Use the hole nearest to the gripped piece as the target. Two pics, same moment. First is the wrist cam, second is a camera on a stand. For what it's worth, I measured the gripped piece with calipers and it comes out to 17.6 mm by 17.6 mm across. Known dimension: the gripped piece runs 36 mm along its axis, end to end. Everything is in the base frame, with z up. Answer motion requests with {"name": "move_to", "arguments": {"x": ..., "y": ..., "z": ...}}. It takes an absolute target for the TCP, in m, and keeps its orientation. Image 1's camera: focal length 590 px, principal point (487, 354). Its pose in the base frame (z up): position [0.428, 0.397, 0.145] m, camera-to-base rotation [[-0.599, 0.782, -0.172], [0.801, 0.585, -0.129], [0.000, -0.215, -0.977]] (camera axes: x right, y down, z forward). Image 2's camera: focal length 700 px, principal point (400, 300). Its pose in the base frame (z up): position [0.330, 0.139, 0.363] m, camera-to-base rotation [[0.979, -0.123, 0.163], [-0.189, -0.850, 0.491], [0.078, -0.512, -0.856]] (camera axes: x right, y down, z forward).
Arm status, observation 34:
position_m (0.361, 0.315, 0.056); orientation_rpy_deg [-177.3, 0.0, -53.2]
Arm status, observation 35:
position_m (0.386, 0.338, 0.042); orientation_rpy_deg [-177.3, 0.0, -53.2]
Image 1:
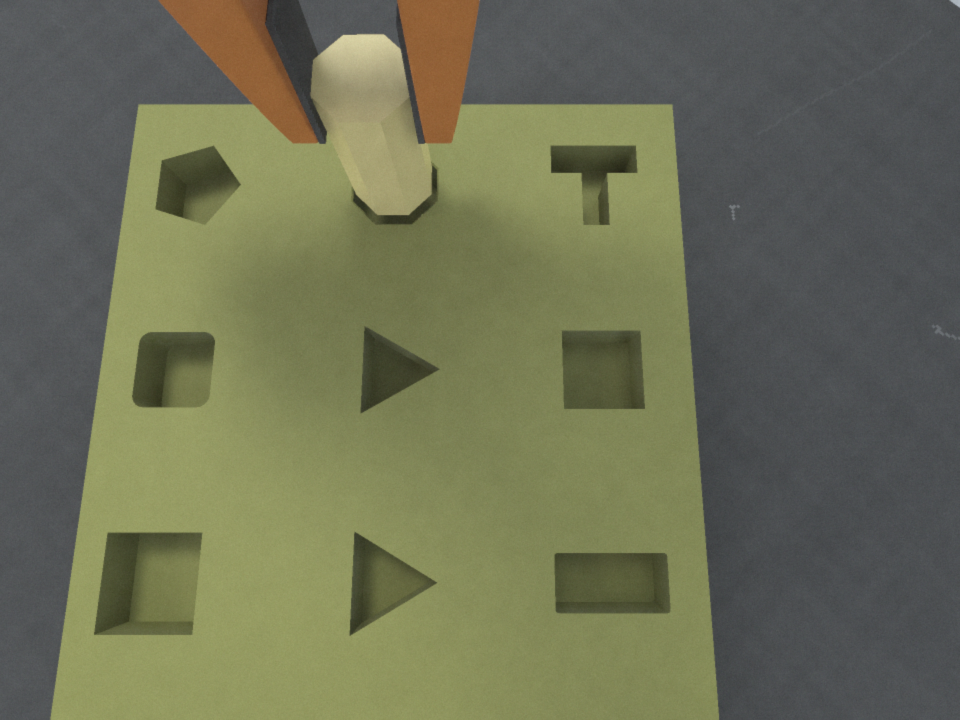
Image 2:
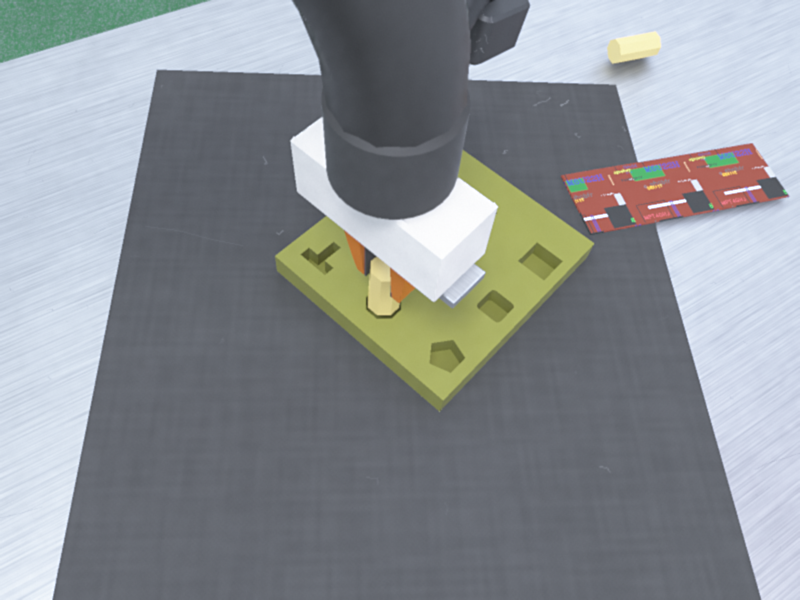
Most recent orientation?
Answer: [-177.3, 0.0, -53.2]
